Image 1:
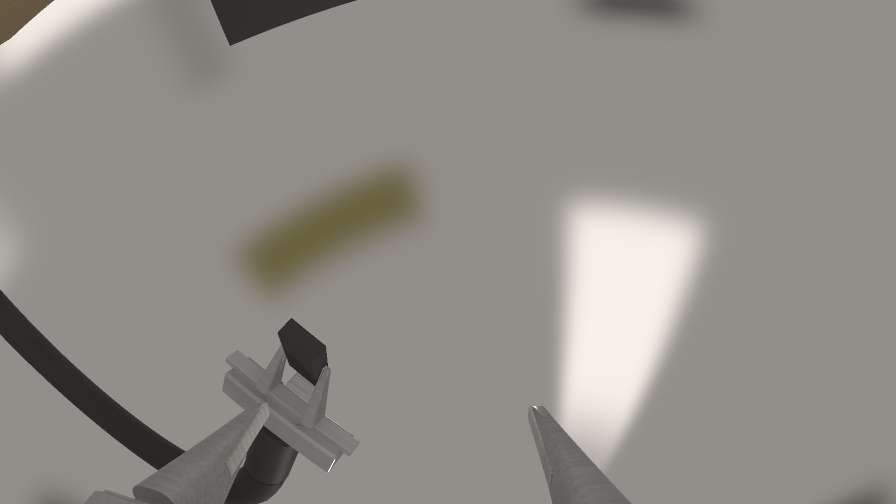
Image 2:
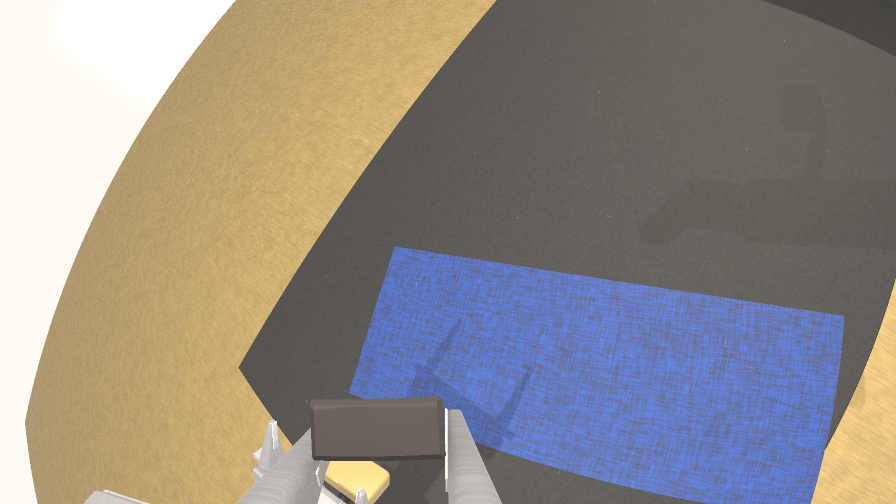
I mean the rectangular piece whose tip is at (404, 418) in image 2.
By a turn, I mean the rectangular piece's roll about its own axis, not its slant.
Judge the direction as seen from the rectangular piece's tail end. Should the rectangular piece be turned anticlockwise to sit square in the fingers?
no
